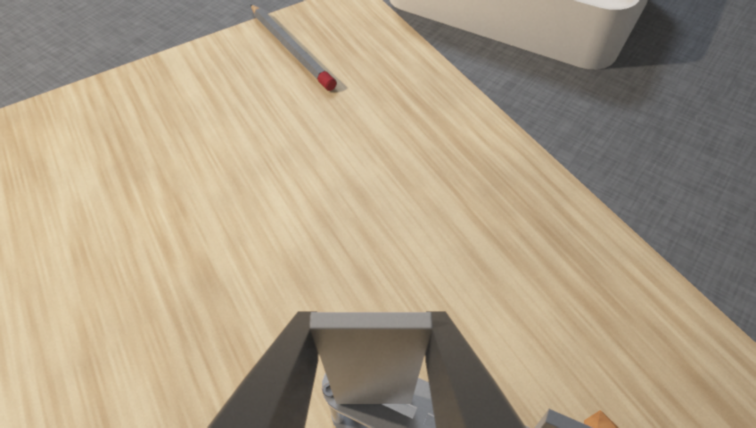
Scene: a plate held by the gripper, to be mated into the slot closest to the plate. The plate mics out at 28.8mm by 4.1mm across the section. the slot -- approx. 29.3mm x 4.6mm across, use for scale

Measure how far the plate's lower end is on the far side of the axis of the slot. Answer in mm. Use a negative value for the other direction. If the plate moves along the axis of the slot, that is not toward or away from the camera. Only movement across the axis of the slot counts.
-0.6
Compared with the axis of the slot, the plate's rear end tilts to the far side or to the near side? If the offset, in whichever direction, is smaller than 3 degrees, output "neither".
near side
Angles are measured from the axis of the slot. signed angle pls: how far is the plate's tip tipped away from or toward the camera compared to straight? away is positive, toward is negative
+6°
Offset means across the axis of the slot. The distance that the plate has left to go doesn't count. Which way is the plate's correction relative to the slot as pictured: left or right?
Right
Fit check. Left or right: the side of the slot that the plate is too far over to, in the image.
Left
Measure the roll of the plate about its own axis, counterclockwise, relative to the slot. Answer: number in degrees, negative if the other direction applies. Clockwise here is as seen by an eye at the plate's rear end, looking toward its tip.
25
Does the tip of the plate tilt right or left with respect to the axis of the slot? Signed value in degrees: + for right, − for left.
-1
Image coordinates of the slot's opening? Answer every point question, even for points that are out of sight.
[380, 396]
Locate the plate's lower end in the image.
[373, 398]
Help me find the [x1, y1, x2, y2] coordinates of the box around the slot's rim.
[344, 375, 417, 418]
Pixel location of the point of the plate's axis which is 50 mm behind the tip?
[372, 365]
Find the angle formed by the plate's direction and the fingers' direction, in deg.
40 degrees
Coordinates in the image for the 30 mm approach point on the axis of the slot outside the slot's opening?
[378, 369]
